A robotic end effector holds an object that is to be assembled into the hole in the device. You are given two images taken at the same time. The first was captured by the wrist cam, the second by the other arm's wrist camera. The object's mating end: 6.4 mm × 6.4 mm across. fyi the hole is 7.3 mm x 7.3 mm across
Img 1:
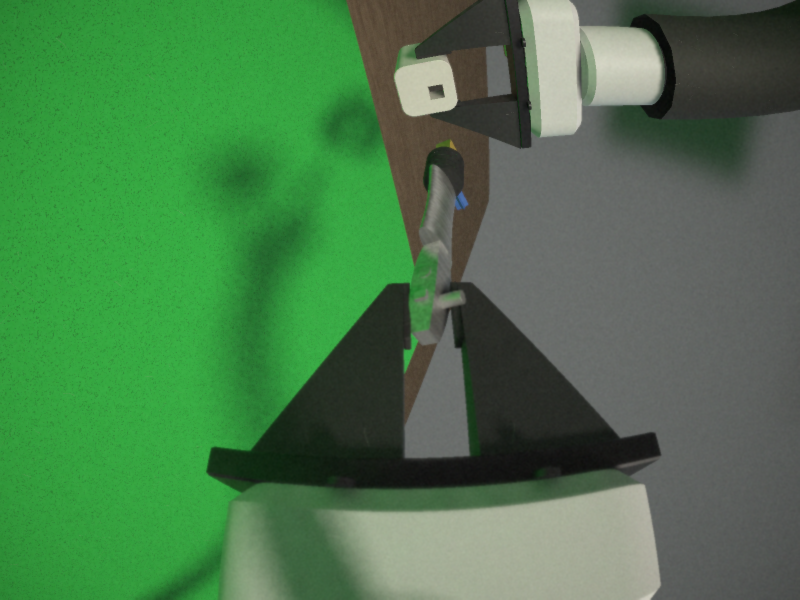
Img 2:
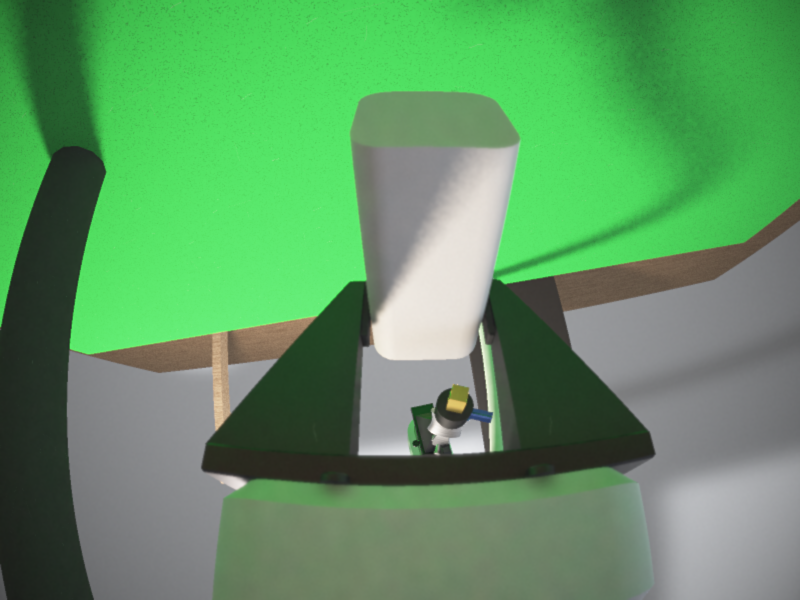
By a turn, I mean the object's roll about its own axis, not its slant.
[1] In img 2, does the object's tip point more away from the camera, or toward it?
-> toward
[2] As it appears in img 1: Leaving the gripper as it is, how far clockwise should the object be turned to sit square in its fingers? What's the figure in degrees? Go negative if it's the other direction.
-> 28.0
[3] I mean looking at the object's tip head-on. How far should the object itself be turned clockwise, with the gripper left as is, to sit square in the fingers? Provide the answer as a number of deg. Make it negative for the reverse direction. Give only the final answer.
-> -28.0
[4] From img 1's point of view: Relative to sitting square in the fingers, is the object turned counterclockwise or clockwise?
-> counterclockwise
